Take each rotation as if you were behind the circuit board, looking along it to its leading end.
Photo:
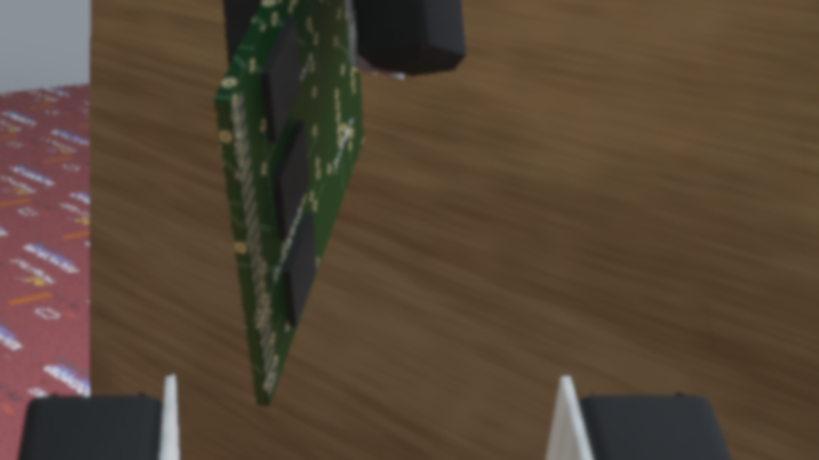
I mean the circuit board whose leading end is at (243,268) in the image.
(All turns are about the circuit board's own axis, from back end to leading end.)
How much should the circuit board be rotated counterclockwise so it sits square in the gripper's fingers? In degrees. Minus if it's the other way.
-15
